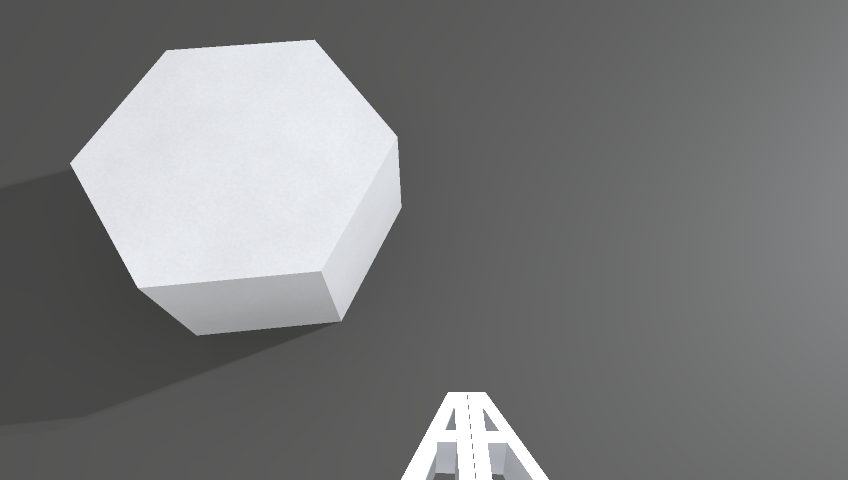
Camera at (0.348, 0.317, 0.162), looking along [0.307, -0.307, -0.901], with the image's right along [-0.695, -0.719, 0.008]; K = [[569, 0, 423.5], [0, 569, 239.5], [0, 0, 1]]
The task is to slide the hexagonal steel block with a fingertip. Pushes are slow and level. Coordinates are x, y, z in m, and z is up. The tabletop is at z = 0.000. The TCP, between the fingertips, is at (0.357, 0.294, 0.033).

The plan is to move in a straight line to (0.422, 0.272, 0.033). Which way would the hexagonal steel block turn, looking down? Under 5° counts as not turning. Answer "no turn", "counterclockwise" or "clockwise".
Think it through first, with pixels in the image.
The push goes from (466, 402) to (347, 165).
In the image, it goes mostly up.
The center of mass is at (255, 188). Projected to the push's height, it's at (241, 160).
The push's line passes right of the center of mass.
Pushing up, right of the center of mass, turns it counterclockwise.
Answer: counterclockwise

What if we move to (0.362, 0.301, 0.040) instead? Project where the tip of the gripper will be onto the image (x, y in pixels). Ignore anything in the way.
(426, 405)

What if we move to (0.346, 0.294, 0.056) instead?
(519, 423)

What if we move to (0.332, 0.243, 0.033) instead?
(694, 328)
